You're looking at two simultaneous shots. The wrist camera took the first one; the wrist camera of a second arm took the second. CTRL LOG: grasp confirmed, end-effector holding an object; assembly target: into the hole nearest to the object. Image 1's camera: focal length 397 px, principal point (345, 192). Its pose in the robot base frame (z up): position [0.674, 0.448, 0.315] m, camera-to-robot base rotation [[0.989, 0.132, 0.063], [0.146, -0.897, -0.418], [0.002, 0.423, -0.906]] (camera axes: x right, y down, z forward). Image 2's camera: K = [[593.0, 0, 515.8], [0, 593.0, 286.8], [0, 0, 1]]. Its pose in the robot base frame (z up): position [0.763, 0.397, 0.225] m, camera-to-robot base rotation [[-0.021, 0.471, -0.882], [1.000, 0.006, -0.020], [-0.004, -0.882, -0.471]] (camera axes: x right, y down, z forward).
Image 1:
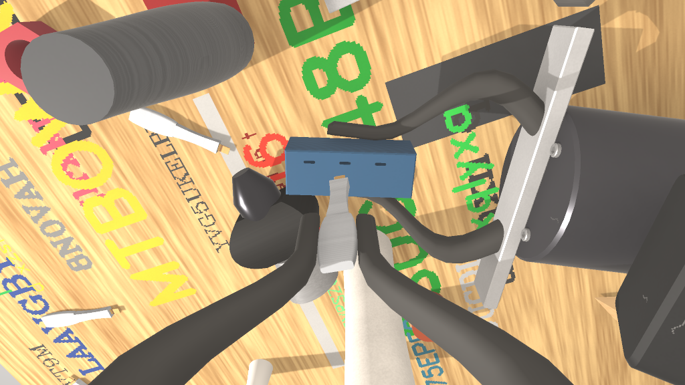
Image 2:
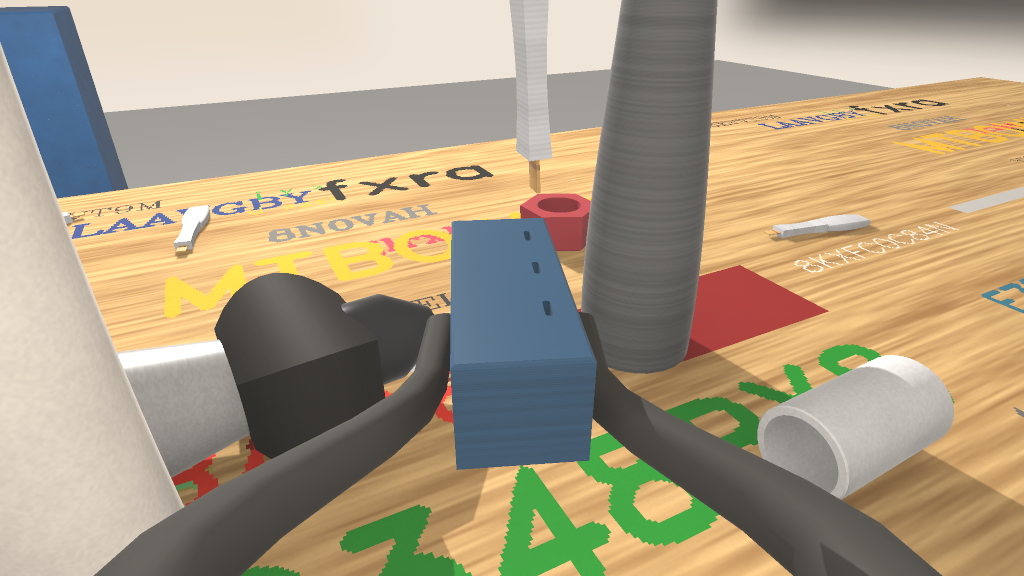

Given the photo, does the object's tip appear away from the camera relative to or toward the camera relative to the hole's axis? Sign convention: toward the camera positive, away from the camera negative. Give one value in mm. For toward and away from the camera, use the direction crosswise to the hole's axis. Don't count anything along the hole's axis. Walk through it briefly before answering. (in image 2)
Image 2: tip at (535, 189), hole at (536, 267)
Image 1: tip at (339, 176), hole at (345, 163)
Let g be the gap along the axis, d the offset away from image 2's camera, and s the offset to the right in image 2
s ≈ -0.4 mm
In image 2 it looks 11.4 mm out along the axis: 0.9 g + 0.44 d = 11.4
In image 1 it looks -1.7 mm across the axis (right is positive): -0.99 d + 0.16 s = -1.7
Solving: g = 11.9 mm, d = 1.7 mm
Answer: -1.7
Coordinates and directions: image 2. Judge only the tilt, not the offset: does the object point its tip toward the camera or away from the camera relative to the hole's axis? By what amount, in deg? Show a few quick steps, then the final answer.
If it were straight, the object would be seen about 71° from end-on
It's seen about 71° from end-on
Its tail end leans 71 - 71 = 0°
Answer: 0 deg
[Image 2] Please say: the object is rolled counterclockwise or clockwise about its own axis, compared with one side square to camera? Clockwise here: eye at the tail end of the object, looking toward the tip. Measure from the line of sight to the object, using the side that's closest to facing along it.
Counterclockwise
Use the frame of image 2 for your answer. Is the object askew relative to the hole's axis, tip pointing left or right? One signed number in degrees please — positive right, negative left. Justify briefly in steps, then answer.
Tip at (535, 189)
20 mm back along its center line: (530, 43)
If it were straight, that would be at (537, 43)
The difference has a component of 7.2 px left
At about 7.65 px/mm, that's 7.2 / 7.65 = 0.9 mm
Its tail end leans asin(0.9 / 20) = 3° that way, so its tip points right
Answer: 3
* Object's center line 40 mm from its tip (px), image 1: (337, 249)
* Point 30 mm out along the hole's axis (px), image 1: (345, 200)
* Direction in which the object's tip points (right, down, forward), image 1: [0.00, -0.46, 0.89]
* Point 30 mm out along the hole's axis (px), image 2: (539, 59)
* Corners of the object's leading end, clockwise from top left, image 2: (529, 186), (532, 186), (540, 193), (537, 193)
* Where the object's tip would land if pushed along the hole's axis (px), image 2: (534, 262)
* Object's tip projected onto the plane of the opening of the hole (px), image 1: (340, 163)
